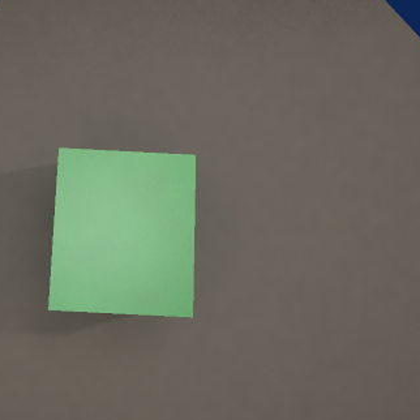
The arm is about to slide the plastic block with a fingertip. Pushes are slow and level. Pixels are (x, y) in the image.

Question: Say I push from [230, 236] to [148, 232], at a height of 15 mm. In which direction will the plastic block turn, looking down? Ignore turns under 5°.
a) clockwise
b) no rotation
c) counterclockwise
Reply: b
